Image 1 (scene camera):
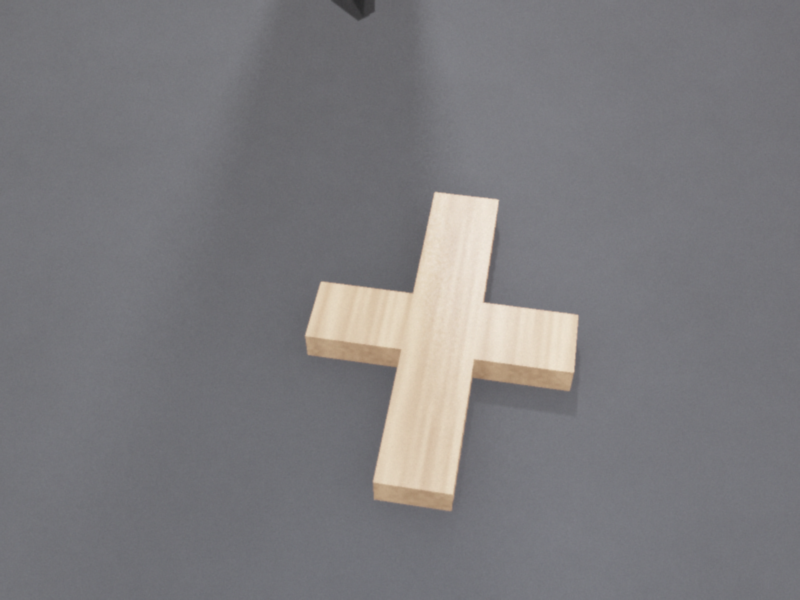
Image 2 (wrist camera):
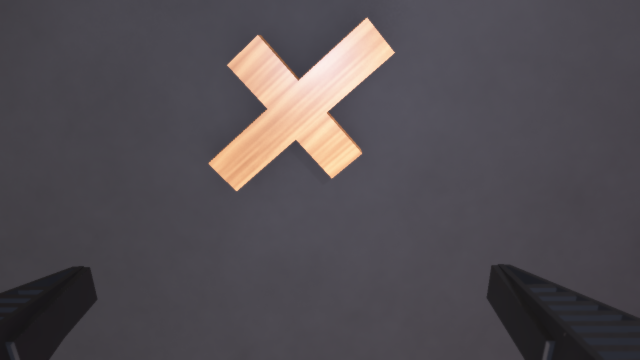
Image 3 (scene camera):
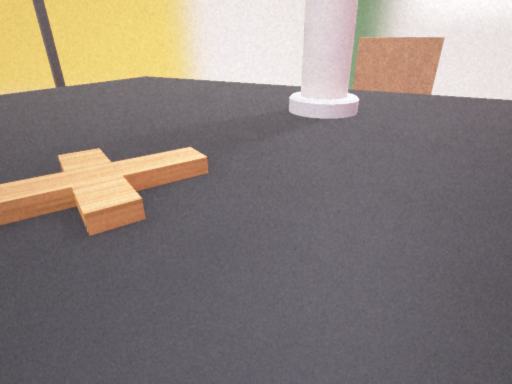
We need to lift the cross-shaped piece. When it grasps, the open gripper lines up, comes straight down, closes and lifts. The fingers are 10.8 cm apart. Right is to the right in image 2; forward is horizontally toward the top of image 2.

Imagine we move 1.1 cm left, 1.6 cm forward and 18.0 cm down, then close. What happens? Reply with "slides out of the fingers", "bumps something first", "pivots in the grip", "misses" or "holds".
holds

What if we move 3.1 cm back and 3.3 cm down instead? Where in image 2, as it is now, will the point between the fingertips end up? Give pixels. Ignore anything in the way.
(299, 303)

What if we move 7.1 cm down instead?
(303, 189)

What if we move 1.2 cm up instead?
(286, 310)

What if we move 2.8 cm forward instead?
(287, 186)

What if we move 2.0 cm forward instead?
(288, 215)

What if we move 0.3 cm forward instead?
(289, 273)

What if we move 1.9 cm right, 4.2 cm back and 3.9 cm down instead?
(348, 315)
